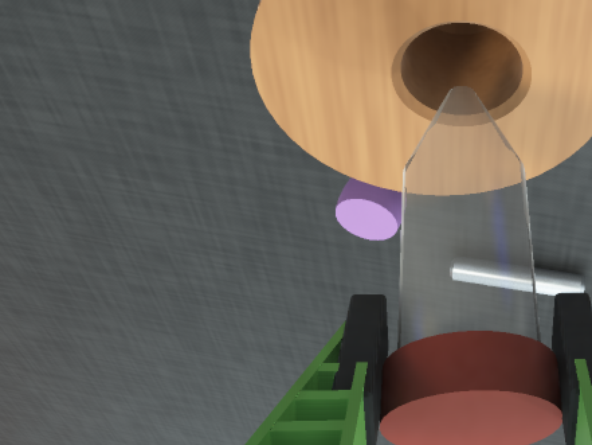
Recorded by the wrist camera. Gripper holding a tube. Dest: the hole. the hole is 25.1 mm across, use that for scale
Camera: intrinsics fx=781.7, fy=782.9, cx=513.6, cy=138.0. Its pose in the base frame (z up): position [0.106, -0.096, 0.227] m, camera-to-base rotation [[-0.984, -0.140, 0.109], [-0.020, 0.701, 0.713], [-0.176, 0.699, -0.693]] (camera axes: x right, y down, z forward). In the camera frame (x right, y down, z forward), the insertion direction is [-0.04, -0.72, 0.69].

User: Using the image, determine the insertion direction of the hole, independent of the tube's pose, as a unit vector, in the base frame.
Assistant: [0.22, -0.01, -0.98]
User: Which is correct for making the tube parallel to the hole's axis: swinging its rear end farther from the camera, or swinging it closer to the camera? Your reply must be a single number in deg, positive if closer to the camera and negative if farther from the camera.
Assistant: 5
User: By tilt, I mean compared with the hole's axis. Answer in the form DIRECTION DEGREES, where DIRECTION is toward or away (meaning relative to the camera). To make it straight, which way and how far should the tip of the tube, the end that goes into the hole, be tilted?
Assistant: away 5
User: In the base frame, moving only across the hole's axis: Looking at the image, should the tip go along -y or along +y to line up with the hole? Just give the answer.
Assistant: -y
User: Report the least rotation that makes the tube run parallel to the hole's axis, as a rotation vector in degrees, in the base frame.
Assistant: [5, 2, 1]
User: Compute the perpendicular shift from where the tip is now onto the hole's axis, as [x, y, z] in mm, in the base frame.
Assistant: [-0.1, -2.3, 0.0]
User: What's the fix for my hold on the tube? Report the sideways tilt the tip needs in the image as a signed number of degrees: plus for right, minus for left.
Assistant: 2°
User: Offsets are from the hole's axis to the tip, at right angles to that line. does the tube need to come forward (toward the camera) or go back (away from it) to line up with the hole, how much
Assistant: forward, 2.3 mm
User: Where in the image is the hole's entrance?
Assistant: (461, 77)
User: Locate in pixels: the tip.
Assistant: (461, 95)
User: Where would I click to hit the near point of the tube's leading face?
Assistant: (461, 85)
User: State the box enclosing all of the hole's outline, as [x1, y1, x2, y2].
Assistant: [400, 28, 523, 120]
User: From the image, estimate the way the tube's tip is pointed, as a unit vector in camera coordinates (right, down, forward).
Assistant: [-0.07, -0.78, 0.63]
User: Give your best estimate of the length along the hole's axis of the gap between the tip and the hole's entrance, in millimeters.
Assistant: 3.0 mm
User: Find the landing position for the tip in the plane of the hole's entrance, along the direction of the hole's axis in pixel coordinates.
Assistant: (461, 85)
